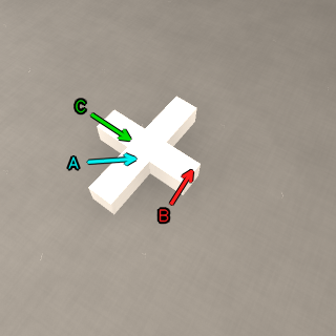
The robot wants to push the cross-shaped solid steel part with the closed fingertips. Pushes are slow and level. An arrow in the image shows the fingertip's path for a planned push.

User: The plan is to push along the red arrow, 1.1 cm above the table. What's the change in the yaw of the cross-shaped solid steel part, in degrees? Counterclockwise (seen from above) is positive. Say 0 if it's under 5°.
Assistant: 23
